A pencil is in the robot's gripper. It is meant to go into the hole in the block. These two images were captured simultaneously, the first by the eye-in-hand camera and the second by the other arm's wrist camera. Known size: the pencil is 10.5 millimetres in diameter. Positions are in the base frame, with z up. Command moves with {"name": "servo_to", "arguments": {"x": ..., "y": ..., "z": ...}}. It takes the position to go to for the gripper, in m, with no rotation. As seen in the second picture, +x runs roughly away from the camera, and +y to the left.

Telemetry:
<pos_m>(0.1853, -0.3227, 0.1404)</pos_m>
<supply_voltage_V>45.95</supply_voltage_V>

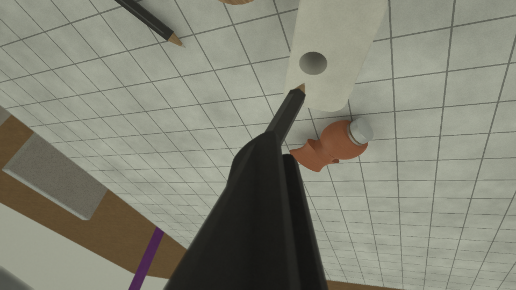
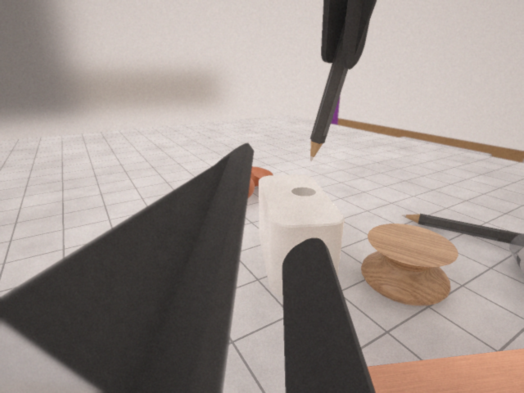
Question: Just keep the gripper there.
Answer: {"name": "servo_to", "arguments": {"x": 0.1853, "y": -0.3227, "z": 0.1404}}
